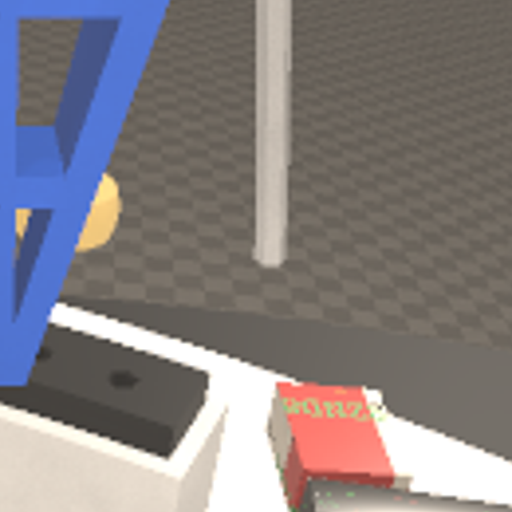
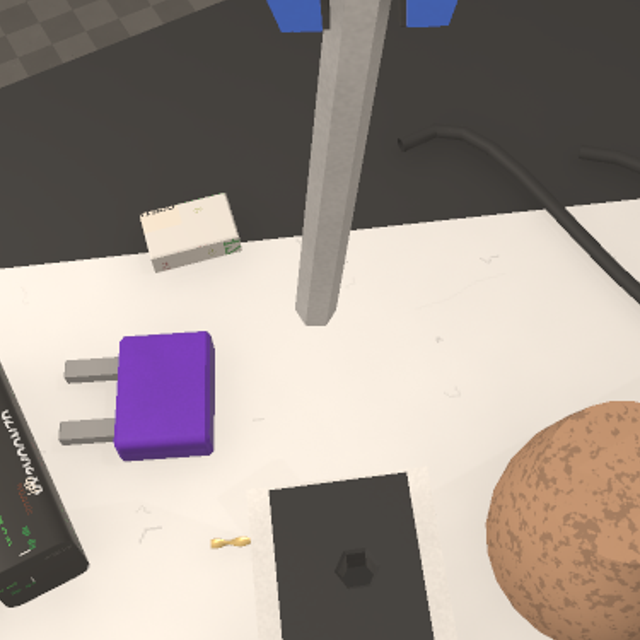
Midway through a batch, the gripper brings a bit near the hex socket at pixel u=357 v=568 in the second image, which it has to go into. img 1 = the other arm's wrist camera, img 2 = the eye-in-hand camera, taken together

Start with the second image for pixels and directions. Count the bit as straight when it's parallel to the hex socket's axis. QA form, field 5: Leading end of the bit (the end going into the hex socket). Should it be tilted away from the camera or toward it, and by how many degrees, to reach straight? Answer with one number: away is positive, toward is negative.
-6°
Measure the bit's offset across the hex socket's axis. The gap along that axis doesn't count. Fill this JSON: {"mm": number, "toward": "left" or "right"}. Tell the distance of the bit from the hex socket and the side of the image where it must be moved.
{"mm": 2.7, "toward": "right"}
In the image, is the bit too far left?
Yes
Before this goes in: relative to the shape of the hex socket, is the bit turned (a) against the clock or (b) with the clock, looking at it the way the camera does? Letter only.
b
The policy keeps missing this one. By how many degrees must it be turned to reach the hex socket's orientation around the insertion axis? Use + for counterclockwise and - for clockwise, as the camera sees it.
6°
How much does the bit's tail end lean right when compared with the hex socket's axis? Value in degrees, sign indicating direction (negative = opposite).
7
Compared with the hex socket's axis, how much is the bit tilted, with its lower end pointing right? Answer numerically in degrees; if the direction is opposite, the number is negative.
-7
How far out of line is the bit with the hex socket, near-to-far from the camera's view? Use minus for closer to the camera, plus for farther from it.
+29.8 mm
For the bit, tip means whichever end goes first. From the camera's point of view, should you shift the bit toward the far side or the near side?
The near side
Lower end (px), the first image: (270, 260)
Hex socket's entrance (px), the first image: (122, 379)
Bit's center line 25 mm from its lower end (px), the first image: (272, 162)
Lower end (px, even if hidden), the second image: (315, 310)
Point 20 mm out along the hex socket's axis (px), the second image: (354, 529)
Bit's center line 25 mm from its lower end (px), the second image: (326, 232)
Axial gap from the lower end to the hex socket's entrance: 43.5 mm
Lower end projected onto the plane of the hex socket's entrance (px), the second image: (329, 428)
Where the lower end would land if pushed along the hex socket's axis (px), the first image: (238, 413)
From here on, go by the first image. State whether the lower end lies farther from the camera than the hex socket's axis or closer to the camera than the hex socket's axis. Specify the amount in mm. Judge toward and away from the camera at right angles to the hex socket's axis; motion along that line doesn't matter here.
5.5 mm closer
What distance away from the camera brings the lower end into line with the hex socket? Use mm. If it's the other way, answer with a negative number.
5.5
